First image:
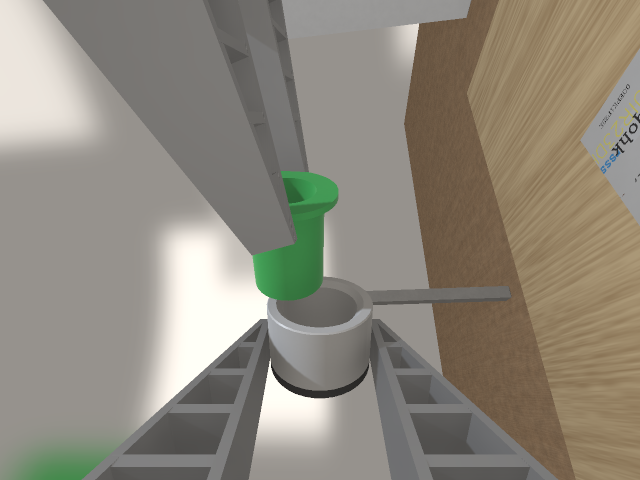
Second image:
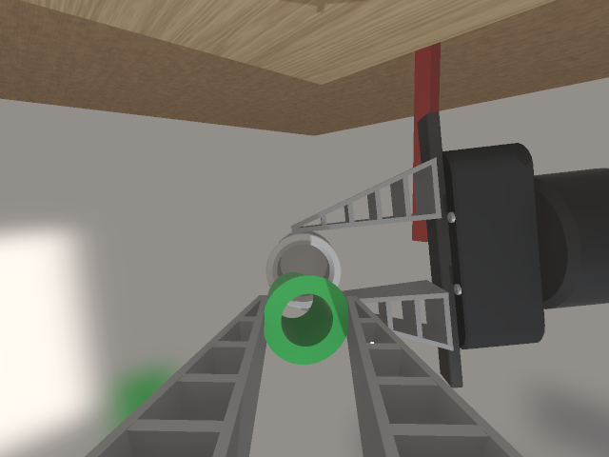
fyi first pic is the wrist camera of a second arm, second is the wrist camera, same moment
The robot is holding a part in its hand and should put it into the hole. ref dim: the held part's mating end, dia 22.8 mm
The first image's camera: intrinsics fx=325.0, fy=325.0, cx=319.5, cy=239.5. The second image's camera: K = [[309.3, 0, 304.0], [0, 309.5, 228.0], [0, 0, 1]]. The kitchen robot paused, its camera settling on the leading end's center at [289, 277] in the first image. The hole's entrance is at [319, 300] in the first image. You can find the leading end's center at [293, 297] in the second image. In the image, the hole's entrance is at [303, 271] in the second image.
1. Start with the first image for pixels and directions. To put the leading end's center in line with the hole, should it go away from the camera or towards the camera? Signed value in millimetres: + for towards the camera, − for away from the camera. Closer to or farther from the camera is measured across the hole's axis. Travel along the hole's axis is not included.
6.2

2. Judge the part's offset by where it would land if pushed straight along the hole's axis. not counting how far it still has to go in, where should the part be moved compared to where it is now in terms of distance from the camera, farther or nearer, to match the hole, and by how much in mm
nearer, 6.2 mm

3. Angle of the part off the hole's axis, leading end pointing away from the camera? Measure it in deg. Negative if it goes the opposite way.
11.2

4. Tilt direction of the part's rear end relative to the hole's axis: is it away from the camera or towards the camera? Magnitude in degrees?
towards, 11.2°
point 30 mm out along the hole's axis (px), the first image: [319, 213]
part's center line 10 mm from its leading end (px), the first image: [288, 253]
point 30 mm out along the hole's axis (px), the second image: [302, 286]
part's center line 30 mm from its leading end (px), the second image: [306, 318]
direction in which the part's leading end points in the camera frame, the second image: [-0.19, -0.02, 0.98]
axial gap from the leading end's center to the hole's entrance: 5.6 mm
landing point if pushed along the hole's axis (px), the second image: [293, 294]
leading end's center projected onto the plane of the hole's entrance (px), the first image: [290, 291]
